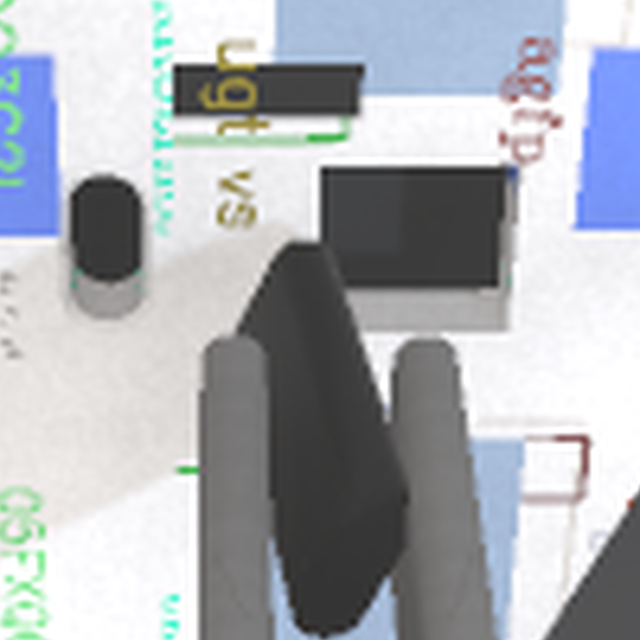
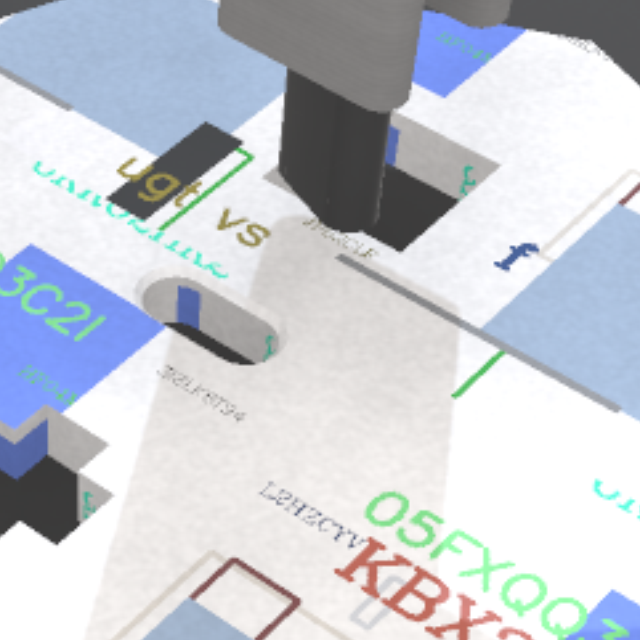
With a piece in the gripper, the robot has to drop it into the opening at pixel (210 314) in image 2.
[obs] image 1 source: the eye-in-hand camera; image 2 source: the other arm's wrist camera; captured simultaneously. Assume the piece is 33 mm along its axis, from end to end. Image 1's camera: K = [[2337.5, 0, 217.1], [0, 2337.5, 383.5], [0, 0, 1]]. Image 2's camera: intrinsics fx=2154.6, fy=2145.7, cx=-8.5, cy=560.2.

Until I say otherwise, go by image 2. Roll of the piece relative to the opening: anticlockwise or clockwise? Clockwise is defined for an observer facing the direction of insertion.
clockwise
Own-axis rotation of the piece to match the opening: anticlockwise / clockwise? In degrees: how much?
anticlockwise, 26 deg
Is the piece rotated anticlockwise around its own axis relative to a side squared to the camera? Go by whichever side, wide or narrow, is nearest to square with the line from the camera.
yes
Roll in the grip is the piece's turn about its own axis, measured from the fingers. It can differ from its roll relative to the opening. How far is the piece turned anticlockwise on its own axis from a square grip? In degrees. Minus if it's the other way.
-26
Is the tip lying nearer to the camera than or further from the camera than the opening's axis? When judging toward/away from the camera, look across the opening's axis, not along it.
further
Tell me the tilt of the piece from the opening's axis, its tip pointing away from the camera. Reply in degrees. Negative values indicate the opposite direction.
-7
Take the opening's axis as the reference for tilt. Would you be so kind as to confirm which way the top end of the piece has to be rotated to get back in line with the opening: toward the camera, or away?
Toward
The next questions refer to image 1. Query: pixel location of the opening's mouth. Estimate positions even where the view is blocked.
[105, 254]
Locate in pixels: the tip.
[281, 307]
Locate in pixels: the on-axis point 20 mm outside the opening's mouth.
[100, 409]
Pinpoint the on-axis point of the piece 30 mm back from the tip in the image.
[348, 540]
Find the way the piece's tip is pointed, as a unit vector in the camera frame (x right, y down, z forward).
[-0.12, -0.52, 0.85]
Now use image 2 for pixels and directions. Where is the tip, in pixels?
[326, 192]
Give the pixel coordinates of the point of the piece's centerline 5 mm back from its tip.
[332, 141]
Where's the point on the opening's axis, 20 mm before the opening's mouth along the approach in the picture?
[221, 121]
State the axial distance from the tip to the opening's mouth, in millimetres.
5.3 mm
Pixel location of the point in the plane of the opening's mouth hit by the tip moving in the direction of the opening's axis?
[321, 240]
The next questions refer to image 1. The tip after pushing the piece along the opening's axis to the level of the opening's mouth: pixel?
[278, 269]
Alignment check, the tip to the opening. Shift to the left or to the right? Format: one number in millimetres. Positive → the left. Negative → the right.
13.0
